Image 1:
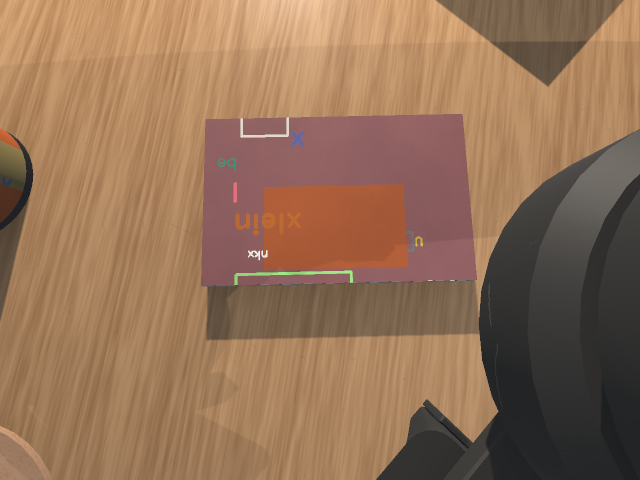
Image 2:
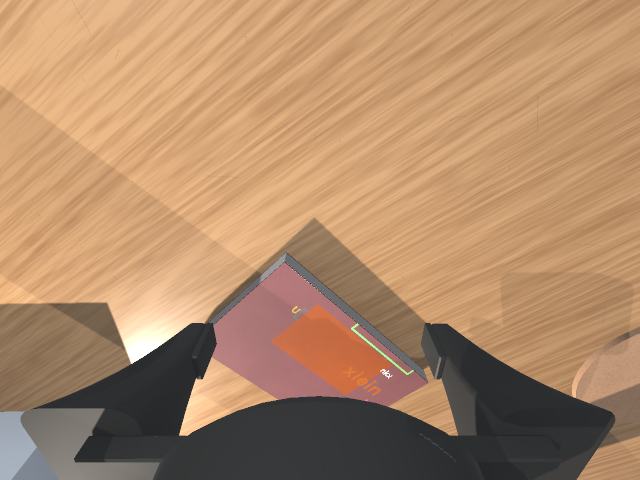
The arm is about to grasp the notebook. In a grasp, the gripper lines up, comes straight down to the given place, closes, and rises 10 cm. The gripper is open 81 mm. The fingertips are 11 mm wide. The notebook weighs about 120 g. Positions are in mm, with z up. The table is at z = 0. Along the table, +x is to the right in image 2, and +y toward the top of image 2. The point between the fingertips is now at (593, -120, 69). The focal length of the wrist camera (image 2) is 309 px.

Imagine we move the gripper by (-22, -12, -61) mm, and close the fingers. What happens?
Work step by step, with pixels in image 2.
Open fingertips: (211, 273) and (350, 273)
Their height above the table: 8 mm
Way in: clear.
The fingers overlap it by 4 mm from their tips.
They meet a corner or a slope.
That's too steep for friction to hold.
Answer: It slips out as the fingers close.

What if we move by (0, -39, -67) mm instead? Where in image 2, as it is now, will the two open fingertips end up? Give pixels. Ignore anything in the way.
(256, 303) and (382, 303)

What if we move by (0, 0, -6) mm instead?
(219, 322) and (417, 322)

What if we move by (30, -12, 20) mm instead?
(289, 399) and (521, 399)
